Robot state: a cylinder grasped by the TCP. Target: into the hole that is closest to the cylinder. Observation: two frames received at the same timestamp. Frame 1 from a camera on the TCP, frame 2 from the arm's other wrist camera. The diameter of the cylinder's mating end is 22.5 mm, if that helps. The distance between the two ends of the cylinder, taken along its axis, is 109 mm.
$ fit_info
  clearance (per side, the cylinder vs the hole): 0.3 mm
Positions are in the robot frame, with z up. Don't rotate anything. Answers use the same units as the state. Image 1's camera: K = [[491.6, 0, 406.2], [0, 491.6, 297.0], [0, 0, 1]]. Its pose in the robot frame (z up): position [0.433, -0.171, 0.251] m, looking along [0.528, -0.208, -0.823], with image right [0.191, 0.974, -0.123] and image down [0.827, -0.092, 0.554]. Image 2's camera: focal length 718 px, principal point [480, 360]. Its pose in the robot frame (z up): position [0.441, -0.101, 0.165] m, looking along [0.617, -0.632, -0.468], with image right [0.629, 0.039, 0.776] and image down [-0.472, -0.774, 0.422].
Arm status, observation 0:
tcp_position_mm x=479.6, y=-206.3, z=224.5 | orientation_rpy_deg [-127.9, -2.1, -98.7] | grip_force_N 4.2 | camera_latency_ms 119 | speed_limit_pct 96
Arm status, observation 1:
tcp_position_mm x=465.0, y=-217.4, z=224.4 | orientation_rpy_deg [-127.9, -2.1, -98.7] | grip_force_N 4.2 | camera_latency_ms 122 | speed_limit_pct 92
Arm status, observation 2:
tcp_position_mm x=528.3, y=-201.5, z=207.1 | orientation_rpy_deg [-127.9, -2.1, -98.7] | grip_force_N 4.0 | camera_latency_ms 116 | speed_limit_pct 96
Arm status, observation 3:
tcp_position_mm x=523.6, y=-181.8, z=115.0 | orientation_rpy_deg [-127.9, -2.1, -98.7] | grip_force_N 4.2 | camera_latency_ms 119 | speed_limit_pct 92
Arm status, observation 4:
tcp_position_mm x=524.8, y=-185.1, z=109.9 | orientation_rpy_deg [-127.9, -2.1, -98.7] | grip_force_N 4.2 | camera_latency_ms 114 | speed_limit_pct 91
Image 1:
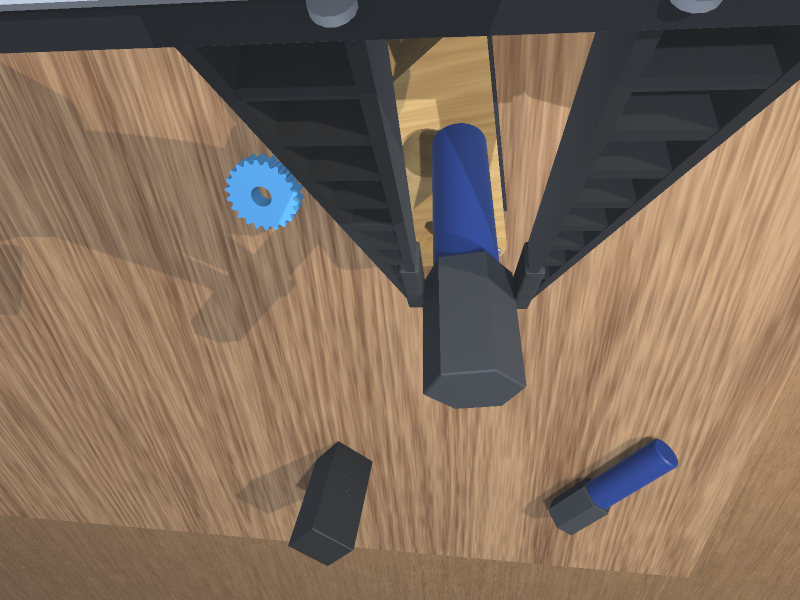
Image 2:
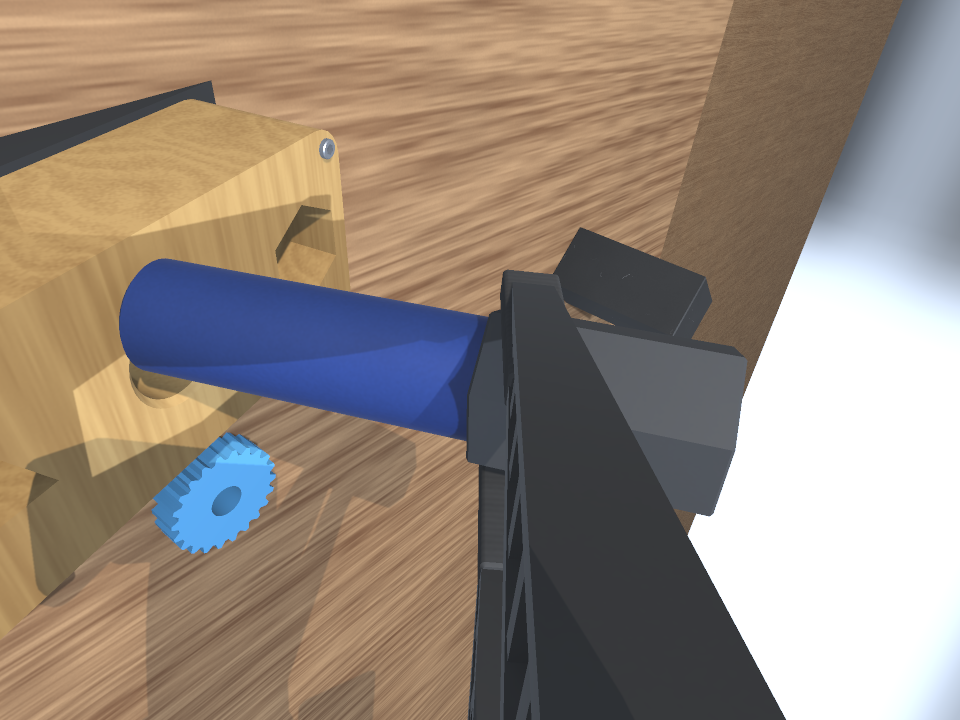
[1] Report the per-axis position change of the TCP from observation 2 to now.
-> x=-3.5, y=16.4, z=-97.2
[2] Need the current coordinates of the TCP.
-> x=524.8, y=-185.1, z=109.9
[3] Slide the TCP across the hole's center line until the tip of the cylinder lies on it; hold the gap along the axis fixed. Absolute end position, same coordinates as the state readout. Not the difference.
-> x=530.1, y=-199.5, z=108.6
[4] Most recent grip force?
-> 4.2 N
